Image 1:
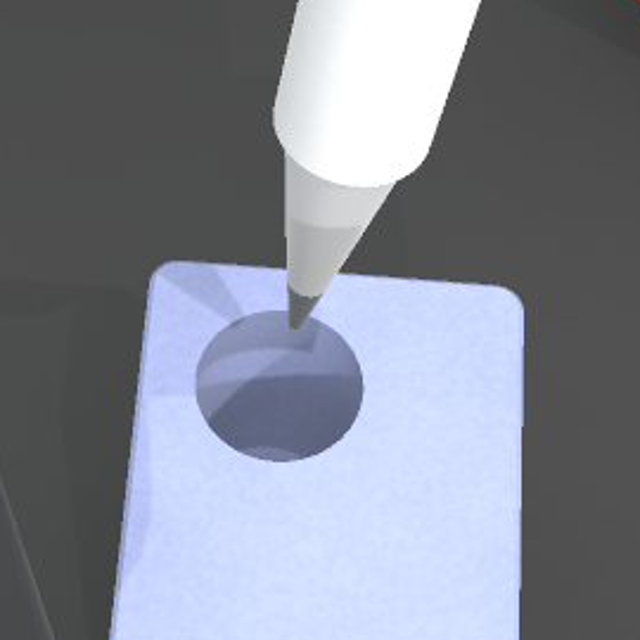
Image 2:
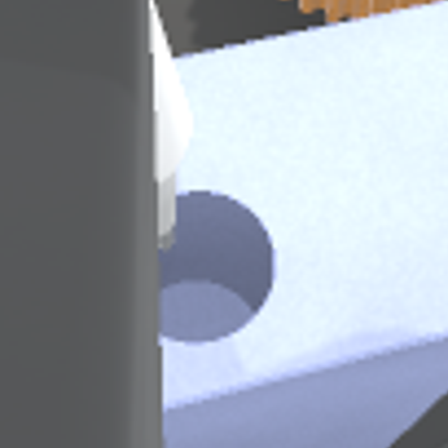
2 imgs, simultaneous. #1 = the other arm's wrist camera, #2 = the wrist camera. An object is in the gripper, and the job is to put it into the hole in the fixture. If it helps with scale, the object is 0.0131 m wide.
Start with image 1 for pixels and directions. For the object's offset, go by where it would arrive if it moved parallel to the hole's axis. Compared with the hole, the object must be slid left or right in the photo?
Left
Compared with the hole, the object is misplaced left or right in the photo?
Right
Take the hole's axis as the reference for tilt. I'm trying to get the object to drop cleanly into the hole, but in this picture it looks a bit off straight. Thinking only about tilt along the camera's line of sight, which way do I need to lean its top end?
Toward the camera
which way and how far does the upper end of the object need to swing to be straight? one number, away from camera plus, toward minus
-7.7°
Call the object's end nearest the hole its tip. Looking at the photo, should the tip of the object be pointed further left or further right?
It should be pointed further right.
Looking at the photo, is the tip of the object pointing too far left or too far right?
It's pointing too far left.
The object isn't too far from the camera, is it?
Yes, it is.
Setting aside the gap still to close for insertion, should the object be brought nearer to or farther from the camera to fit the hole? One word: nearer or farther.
nearer
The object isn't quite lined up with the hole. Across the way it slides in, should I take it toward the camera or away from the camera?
toward
